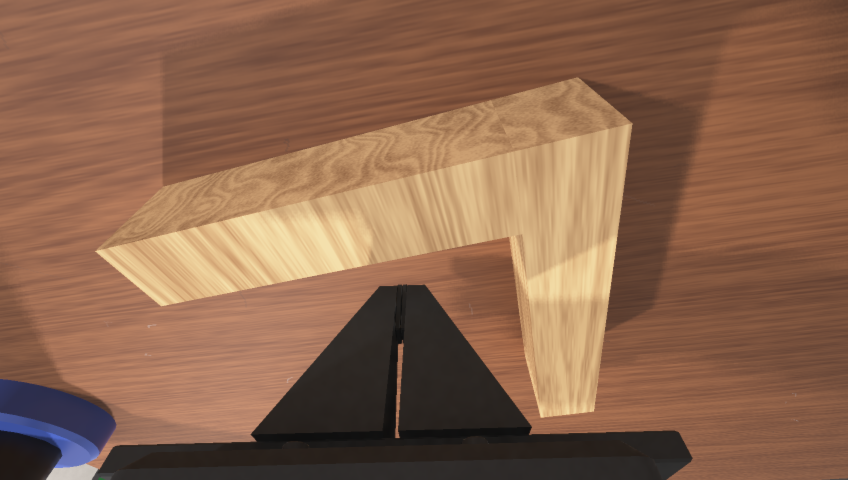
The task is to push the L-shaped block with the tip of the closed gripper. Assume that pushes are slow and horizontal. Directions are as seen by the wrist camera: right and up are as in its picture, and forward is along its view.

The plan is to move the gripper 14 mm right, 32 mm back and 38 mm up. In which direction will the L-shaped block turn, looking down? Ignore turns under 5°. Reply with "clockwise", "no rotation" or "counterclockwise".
clockwise

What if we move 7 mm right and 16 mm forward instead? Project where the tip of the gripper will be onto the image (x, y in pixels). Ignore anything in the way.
[424, 285]
